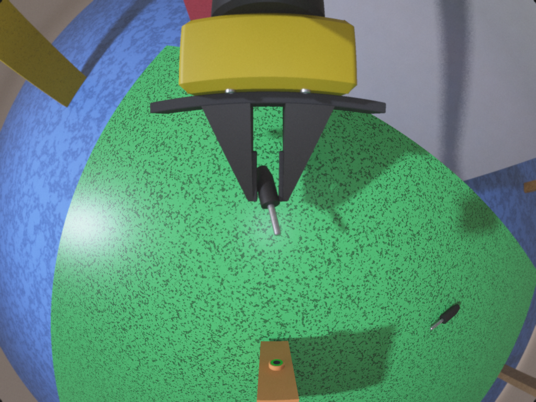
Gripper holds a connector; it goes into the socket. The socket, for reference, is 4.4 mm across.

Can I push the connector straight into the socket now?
Not yet. Tilt the connector's back end 13 degrees right and 16 degrees towards the camera, pivoting on its tip. Then push it straight in.
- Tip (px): [278, 235]
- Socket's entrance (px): [276, 362]
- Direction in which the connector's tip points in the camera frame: [0.21, 0.89, -0.40]
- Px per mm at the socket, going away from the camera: 0.9
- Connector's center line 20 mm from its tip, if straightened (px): [277, 198]
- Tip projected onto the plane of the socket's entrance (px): [276, 362]
